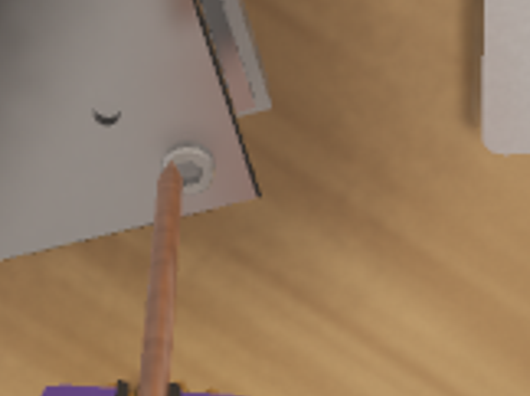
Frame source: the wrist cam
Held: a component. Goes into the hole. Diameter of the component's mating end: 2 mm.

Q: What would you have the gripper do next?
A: Shift the component 5.9 mm to the left and 3.4 mm further from the camera. Then guide it straight in.
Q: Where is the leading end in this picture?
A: [171, 162]
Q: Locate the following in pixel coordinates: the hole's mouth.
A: [106, 113]
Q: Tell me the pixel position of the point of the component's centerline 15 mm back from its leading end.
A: [163, 269]
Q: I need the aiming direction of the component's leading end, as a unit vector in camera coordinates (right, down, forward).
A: [0.09, -0.39, 0.92]
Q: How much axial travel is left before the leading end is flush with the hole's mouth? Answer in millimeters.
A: 13.5 mm
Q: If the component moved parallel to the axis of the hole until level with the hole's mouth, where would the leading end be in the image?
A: [175, 86]
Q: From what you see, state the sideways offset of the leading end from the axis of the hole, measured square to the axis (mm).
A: 6.8
